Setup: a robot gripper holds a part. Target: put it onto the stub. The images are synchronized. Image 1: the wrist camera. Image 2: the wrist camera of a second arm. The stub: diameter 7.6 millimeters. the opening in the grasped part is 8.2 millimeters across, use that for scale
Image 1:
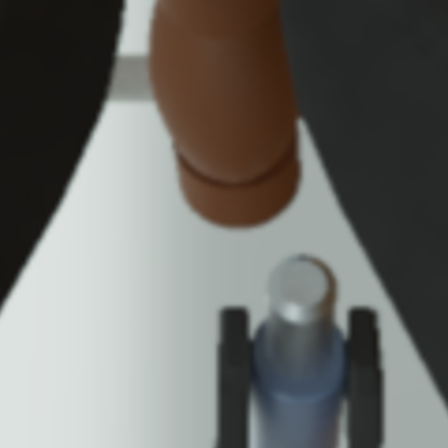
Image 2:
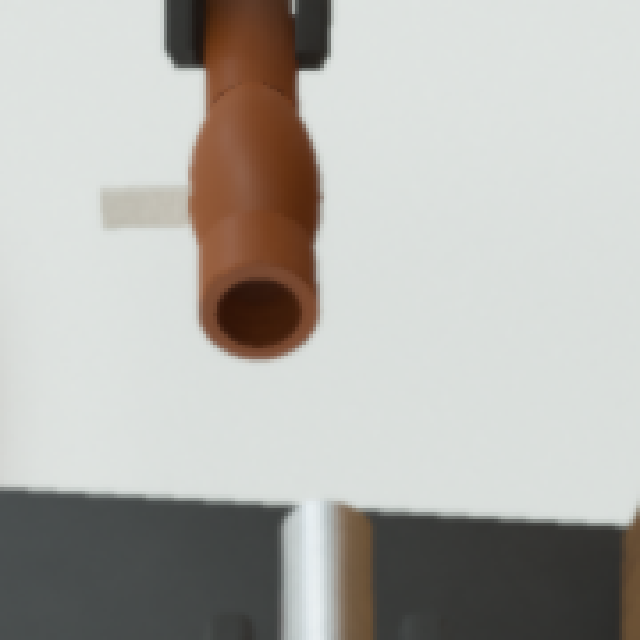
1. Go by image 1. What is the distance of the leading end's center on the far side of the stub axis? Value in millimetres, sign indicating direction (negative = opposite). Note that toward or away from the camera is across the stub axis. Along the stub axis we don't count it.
0.5

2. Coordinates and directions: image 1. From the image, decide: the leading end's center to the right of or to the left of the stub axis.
Left

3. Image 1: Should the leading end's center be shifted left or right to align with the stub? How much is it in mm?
6.5 mm right

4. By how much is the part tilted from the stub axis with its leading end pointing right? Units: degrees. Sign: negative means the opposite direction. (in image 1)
3

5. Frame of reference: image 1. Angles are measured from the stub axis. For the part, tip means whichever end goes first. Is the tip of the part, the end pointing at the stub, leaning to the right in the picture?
Yes

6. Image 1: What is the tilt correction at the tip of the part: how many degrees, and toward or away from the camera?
4° away from the camera

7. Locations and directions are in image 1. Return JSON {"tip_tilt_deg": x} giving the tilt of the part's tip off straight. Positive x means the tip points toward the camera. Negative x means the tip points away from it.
{"tip_tilt_deg": 4}
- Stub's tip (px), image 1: (302, 283)
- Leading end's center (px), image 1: (239, 174)
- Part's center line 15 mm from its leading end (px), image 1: (231, 94)
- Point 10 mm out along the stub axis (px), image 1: (304, 248)
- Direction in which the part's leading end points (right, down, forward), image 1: [0.07, 0.61, 0.79]
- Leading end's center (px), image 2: (258, 313)
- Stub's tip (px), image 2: (327, 519)
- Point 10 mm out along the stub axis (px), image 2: (327, 436)
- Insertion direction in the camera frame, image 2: [0.00, 0.79, -0.61]
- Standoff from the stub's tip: 27.0 mm
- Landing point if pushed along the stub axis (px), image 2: (252, 524)
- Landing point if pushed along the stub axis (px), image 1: (241, 277)
